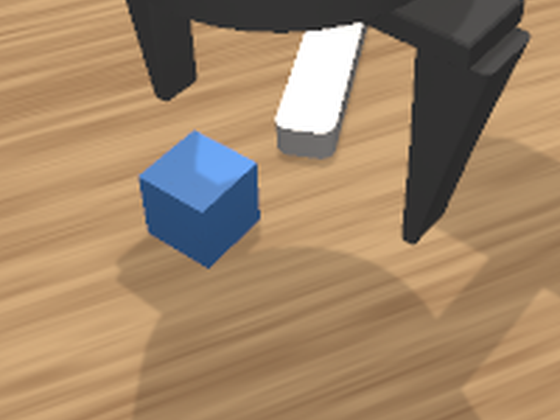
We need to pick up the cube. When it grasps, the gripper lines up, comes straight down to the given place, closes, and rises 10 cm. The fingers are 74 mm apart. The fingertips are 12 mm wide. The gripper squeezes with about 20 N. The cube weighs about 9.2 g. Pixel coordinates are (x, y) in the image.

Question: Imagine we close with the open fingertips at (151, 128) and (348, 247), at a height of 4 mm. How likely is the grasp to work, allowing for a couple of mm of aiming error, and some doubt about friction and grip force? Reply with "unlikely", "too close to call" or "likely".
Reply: too close to call
